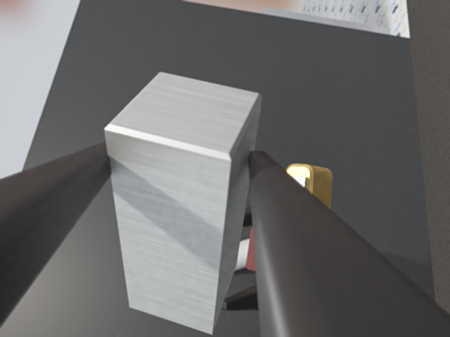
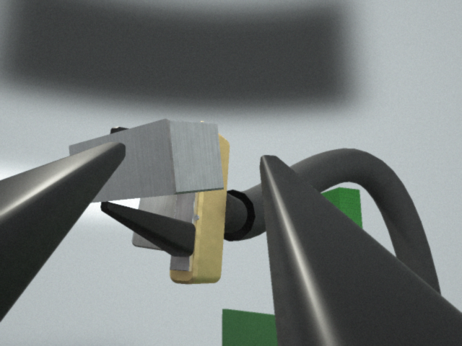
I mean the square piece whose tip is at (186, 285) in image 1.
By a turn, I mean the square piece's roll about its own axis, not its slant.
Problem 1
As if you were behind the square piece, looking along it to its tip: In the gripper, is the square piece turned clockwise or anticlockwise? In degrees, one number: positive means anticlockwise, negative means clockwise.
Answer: -14
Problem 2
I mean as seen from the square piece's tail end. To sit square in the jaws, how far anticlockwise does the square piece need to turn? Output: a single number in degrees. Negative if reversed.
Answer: 14
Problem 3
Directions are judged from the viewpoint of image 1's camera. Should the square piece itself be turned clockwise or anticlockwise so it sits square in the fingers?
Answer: anticlockwise
